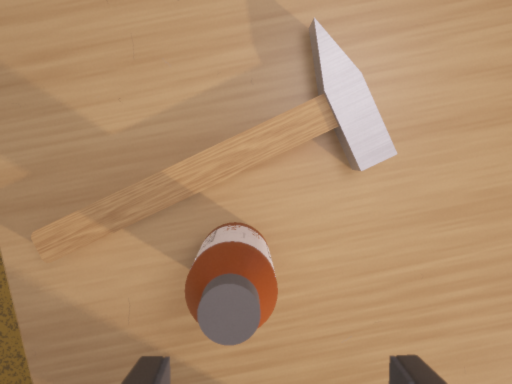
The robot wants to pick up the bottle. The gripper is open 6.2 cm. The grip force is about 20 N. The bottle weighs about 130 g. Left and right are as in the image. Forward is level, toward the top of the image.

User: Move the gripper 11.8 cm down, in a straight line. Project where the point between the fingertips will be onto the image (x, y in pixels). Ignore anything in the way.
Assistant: (264, 277)

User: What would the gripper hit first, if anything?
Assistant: The bottle
